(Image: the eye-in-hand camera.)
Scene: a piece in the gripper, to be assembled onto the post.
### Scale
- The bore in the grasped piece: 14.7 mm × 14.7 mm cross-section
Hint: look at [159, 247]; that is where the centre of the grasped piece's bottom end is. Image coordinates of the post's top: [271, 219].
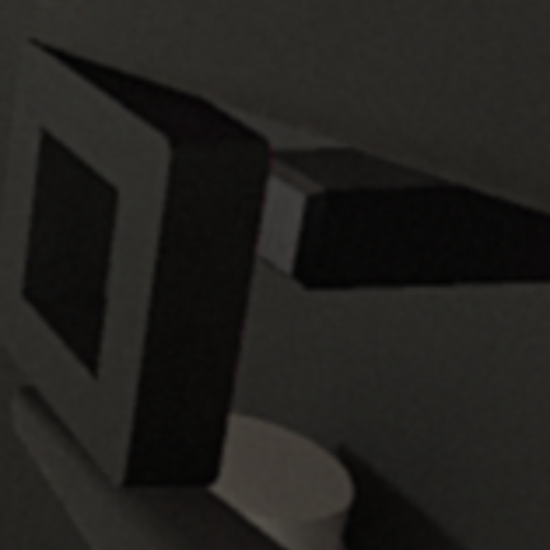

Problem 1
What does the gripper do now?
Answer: Tilt the piece's rear end 4° nearer to the camera, pivoting on its leading end. Move the piece 5 mm further from the camera. Then push it straight on.
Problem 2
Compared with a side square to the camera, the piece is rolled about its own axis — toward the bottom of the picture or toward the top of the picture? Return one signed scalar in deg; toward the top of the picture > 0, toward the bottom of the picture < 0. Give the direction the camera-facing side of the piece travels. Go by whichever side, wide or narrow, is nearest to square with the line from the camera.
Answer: -23
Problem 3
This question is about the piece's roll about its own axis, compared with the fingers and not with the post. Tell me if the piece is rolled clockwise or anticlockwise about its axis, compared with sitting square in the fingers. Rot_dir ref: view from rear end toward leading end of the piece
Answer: clockwise
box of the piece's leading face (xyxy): [69, 34, 278, 493]
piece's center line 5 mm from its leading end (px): [92, 247]
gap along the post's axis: 12 mm
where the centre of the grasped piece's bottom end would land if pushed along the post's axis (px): [313, 242]
